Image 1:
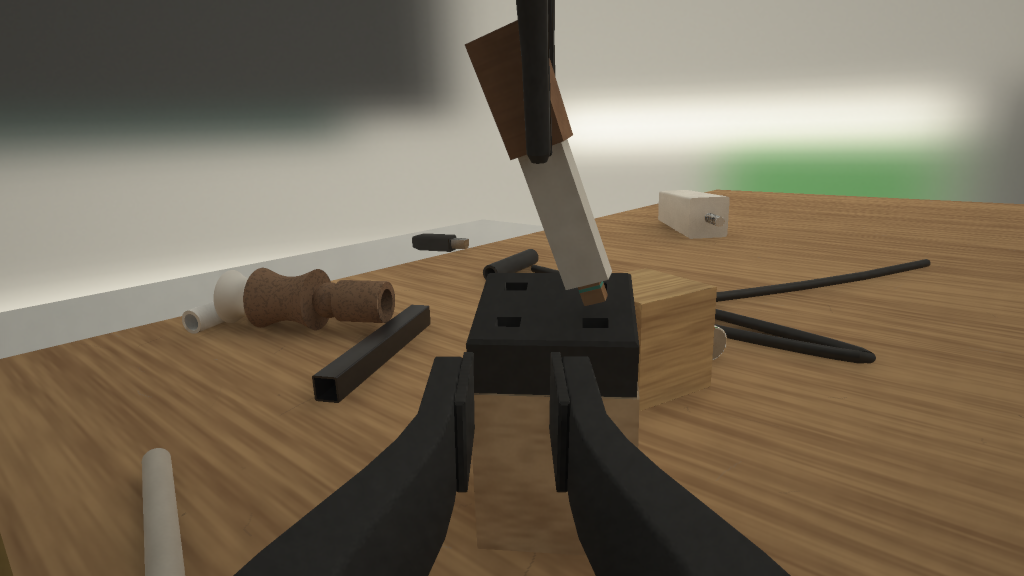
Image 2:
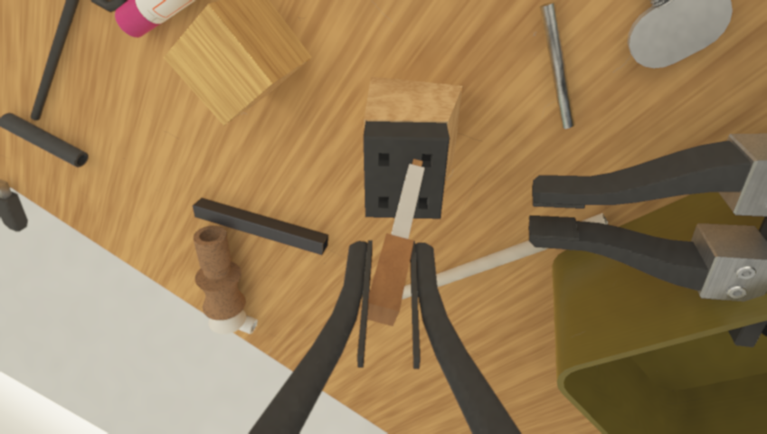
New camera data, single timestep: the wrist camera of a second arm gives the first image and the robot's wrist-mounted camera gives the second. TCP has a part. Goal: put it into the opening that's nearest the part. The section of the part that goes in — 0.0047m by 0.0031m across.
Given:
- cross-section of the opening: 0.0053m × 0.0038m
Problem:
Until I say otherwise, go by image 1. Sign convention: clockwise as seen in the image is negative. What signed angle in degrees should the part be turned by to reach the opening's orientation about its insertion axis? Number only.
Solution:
10
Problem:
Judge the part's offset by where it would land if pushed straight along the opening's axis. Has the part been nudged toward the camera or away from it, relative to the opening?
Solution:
Away from it
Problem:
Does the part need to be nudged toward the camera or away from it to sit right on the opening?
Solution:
Toward it
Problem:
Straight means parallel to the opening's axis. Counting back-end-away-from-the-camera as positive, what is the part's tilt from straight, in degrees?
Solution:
11 degrees
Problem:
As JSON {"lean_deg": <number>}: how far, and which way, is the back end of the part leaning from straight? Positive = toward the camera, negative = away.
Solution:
{"lean_deg": -11}
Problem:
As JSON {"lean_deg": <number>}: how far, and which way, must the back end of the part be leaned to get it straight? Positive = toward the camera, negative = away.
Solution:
{"lean_deg": 11}
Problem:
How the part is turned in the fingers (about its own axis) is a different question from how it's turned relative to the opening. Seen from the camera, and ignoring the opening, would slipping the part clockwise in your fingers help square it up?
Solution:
No
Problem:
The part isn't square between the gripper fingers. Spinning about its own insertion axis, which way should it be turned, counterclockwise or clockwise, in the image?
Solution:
counterclockwise
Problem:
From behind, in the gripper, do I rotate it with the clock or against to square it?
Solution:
against
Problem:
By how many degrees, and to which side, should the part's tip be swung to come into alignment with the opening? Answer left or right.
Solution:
19 degrees, left
